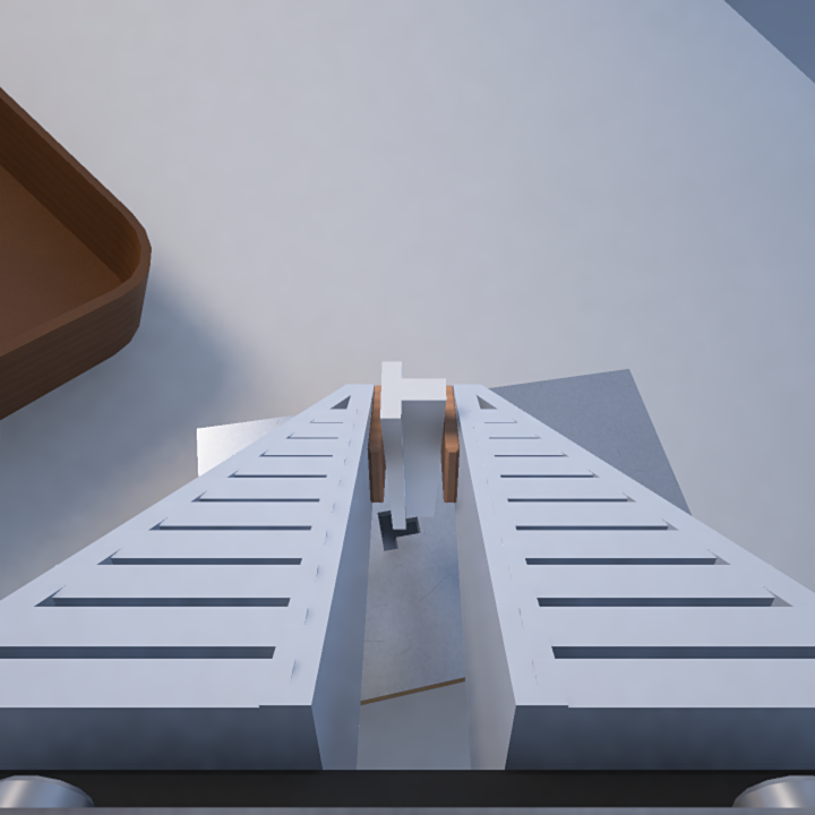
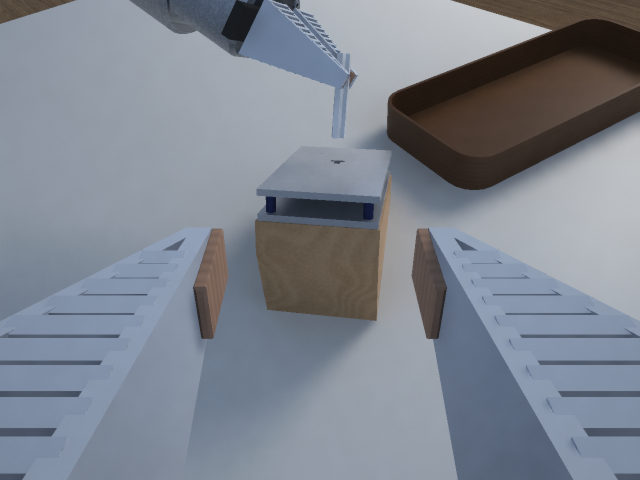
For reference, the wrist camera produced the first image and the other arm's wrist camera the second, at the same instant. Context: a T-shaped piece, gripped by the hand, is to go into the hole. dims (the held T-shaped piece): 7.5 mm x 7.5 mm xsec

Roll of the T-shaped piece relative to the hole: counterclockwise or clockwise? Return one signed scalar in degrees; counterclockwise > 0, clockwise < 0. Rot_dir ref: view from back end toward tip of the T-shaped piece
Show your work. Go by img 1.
Across its tip, its midline runs from (393, 509) to (433, 509)
Matched to the hole, that would run from (393, 513) to (433, 505)
So it's rolled about 11° clockwise
Final answer: -11
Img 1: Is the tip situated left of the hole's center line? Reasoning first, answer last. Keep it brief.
Tip at (413, 509), hole at (400, 528)
Gap along the axis ≈ 14.3 mm
Pushed straight in, it lands at (407, 528)
Its miss has a component of 7.5 px right
Scale that way ≈ 4.8 px/mm
Offset = 7.5 / 4.8 = 1.6 mm
Final answer: No
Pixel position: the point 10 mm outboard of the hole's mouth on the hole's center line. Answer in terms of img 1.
(403, 514)
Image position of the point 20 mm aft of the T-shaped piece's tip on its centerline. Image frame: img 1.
(413, 469)
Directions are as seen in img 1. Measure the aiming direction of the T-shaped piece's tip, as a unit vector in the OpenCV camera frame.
[0.00, 0.48, 0.88]
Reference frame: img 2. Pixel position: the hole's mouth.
(337, 162)
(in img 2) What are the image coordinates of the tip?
(336, 137)
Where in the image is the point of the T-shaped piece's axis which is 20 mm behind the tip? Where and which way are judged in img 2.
(339, 101)
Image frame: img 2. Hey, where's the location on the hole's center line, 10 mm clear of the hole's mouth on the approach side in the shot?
(337, 144)
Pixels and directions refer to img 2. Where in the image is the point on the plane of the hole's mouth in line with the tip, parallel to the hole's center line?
(336, 162)
